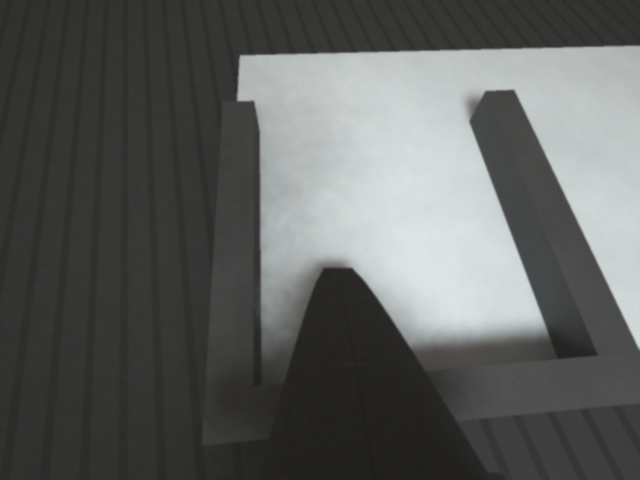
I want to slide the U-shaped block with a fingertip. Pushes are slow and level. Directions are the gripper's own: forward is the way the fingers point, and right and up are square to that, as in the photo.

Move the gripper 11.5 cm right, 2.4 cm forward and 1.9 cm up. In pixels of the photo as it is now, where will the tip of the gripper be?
[560, 212]

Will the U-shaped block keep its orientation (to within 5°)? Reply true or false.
true

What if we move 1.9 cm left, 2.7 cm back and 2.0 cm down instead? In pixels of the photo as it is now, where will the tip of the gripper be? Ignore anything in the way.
[295, 345]
